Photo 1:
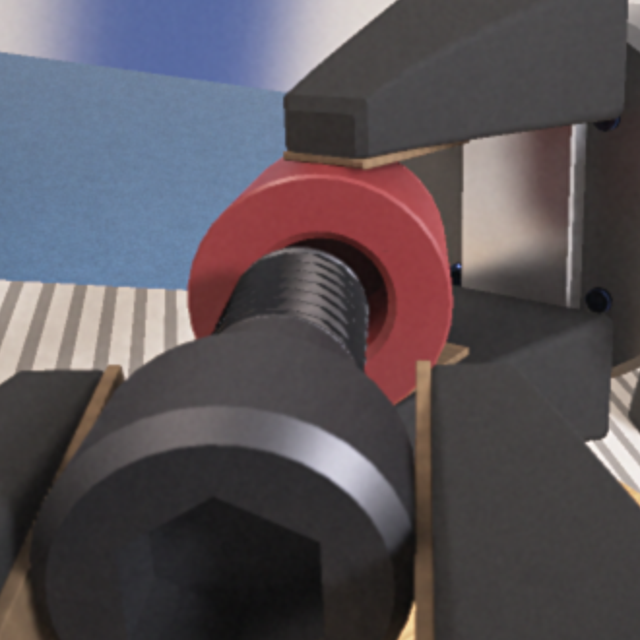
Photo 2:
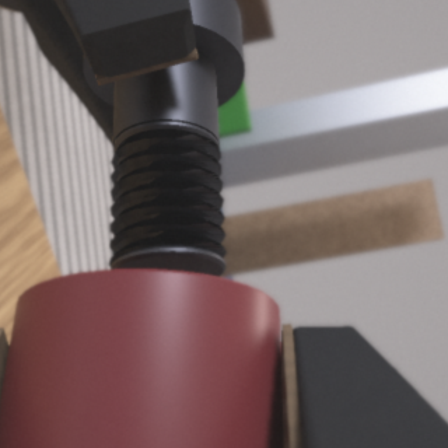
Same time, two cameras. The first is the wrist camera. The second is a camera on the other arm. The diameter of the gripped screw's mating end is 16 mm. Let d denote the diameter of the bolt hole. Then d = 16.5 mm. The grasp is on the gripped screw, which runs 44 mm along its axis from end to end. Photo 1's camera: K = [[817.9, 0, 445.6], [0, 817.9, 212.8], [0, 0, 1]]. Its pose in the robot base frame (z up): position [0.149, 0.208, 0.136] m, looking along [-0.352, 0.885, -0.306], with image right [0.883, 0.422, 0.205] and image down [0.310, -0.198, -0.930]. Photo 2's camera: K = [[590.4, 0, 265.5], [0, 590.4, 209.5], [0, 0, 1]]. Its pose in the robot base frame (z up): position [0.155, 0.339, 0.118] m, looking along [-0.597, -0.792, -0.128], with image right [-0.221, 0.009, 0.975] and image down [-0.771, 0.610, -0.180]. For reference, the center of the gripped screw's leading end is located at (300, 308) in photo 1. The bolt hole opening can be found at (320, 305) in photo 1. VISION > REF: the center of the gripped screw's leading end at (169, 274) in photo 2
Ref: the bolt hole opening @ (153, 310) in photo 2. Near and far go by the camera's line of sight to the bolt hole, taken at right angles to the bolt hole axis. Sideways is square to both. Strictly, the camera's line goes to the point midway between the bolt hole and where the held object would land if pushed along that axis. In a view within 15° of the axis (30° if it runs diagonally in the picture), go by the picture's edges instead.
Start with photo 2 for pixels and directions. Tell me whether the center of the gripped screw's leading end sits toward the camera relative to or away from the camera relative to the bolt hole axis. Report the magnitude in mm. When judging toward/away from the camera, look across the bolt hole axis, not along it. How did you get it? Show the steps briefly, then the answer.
Photo 2: leading end at (169, 274), bolt hole at (153, 310)
Photo 1: leading end at (300, 308), bolt hole at (320, 305)
Let g be the gap along the axis, d the offset away from photo 2's camera, and s the offset to the right in photo 2
s ≈ 1.8 mm
In photo 2 it looks 4.9 mm out along the axis: 0.96 g - 0.27 d = 4.9
In photo 1 it looks -2.0 mm across the axis (right is positive): -0.88 d - 0.48 s = -2.0
Solving: g = 5.5 mm, d = 1.3 mm
Answer: away, 1.3 mm
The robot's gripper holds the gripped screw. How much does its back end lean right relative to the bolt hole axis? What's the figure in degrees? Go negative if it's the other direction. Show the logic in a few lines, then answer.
Leading end at (169, 274)
30 mm back along its center line: (166, 88)
If it were straight, that would be at (179, 90)
The difference has a component of 13.3 px left
At about 6.55 px/mm, that's 13.3 / 6.55 = 2.0 mm
Its back end leans asin(2.0 / 30) = 4° that way, so its leading end points right
Answer: -4
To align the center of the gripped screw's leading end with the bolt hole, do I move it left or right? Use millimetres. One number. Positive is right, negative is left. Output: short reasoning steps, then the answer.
Leading end at (169, 274), bolt hole at (153, 310)
Gap along the axis ≈ 5.4 mm
Pushed straight in, it lands at (167, 313)
Its miss has a component of 14.0 px right
Scale that way ≈ 7.89 px/mm
Offset = 14.0 / 7.89 = 1.8 mm
Answer: -1.8
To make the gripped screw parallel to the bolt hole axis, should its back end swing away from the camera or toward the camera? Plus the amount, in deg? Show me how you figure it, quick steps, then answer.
Leading end at (169, 274)
30 mm back along its center line: (166, 88)
If it were straight, that would be at (179, 90)
The difference has a component of 1.5 px toward the camera
At about 3.92 px/mm, that's 1.5 / 3.92 = 0.4 mm
Its back end leans asin(0.4 / 30) = 1° that way, so its leading end points away from the camera
Answer: away, 1 degree
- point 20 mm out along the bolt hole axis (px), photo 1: (297, 374)
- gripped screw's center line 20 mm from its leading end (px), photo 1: (276, 397)
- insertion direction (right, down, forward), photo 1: [-0.04, -0.23, 0.97]
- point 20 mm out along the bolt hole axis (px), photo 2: (162, 172)
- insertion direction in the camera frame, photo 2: [0.02, 0.90, -0.43]
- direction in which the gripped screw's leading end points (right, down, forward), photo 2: [0.08, 0.91, -0.40]
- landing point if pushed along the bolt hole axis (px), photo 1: (306, 293)
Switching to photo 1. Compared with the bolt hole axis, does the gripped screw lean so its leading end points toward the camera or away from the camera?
toward
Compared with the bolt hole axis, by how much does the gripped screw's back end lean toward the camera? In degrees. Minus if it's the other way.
-3
